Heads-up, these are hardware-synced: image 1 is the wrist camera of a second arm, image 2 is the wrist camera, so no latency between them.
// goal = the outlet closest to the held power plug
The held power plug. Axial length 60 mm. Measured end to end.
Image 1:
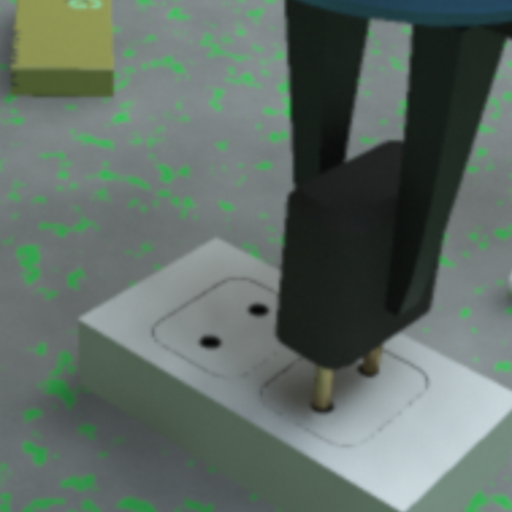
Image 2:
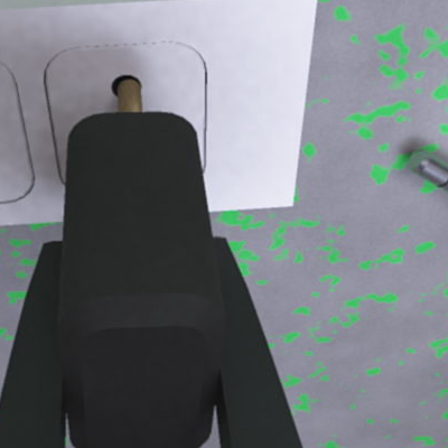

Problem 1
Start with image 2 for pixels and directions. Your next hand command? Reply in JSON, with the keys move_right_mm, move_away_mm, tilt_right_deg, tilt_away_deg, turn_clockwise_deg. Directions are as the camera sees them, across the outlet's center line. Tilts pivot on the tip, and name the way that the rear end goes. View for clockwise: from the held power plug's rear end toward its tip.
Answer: {"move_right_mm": 0.0, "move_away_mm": 0.1, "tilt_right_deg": 0, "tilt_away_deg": 0, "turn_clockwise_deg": -3}
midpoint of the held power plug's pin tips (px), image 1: (346, 386)
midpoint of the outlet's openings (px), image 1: (345, 387)
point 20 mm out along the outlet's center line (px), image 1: (354, 322)
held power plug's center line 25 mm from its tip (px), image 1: (357, 305)
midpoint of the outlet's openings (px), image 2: (129, 126)
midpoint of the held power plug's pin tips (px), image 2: (129, 126)
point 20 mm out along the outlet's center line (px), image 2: (132, 197)
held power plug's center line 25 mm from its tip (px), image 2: (133, 217)
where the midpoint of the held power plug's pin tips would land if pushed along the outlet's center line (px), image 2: (129, 125)
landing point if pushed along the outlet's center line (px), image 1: (345, 387)
